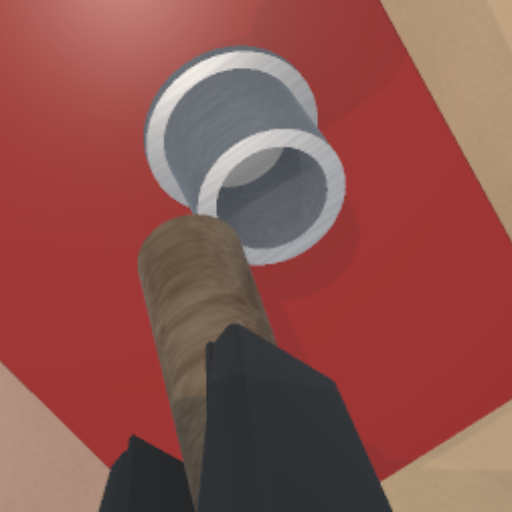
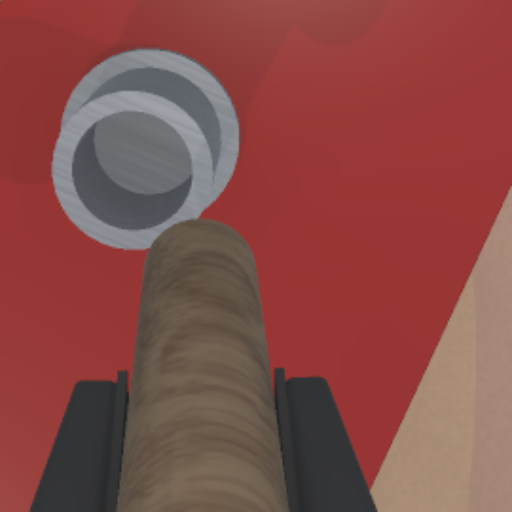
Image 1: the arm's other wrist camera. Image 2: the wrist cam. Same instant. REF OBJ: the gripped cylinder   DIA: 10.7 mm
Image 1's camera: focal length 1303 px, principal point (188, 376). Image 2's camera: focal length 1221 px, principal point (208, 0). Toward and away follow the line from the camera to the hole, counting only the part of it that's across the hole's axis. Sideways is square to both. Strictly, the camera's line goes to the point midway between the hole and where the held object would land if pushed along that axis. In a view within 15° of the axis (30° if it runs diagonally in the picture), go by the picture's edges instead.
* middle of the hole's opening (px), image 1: (272, 199)
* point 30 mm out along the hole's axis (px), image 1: (374, 365)
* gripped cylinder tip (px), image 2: (199, 272)
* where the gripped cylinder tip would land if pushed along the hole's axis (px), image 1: (173, 223)
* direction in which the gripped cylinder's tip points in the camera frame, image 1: [-0.16, -0.63, 0.76]
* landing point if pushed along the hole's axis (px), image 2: (205, 249)
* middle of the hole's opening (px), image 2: (132, 170)
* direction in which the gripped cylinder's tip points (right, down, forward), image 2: [-0.01, -0.15, 0.99]
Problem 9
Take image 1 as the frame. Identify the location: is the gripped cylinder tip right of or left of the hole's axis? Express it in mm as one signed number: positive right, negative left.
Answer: -10.3
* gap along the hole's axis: 7.2 mm
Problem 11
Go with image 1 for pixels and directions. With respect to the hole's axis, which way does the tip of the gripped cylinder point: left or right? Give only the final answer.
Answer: right
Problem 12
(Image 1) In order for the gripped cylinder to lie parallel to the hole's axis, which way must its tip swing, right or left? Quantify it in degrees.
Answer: left, 5.3 degrees
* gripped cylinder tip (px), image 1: (190, 259)
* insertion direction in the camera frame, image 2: [0.07, -0.10, 0.99]
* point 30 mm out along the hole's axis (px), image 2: (81, 265)
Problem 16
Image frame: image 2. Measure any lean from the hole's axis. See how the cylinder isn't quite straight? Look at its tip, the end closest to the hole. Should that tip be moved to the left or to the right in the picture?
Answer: Right
